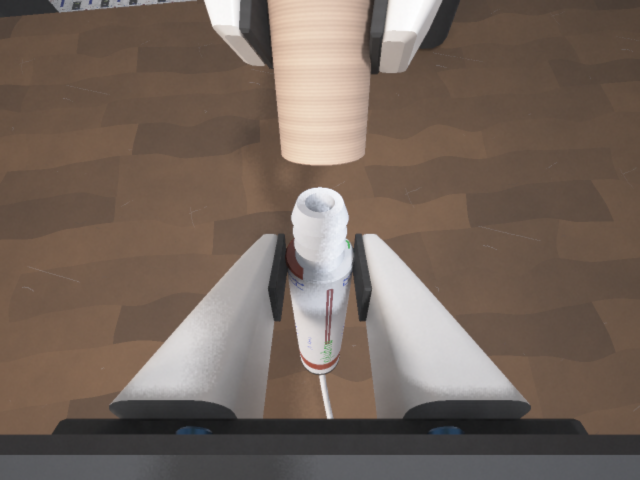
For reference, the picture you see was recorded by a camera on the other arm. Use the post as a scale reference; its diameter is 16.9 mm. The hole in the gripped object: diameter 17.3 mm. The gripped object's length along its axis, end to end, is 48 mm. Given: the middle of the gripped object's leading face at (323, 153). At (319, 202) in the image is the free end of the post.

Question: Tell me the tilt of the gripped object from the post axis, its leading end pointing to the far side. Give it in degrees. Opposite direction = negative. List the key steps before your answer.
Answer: If it were straight, the gripped object would be seen about 59° from end-on
It's seen about 75° from end-on
Its rear end leans 75 - 59 = 16° to the far side, so its leading end points to the near side
=> -16
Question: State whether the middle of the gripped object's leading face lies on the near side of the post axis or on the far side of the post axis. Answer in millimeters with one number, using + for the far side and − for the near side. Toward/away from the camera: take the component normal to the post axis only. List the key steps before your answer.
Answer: Leading end at (323, 153), post at (319, 202)
Gap along the axis ≈ 13.4 mm
Pushed straight on, it lands at (322, 195)
Its miss has a component of 6.9 px to the far side
Scale that way ≈ 2.26 px/mm
Offset = 6.9 / 2.26 = 3.1 mm
=> 3.1
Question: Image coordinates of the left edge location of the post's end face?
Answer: (296, 202)
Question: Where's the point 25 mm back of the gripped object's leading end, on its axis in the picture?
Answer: (321, 27)
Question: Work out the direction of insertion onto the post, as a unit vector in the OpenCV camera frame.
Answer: [0.00, 0.66, 0.75]
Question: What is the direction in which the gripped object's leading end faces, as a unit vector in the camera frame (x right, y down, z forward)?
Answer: [0.02, 0.84, 0.54]
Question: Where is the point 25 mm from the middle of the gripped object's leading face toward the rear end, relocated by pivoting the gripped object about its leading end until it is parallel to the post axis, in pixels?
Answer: (324, 29)
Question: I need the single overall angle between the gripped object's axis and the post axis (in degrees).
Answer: 16°
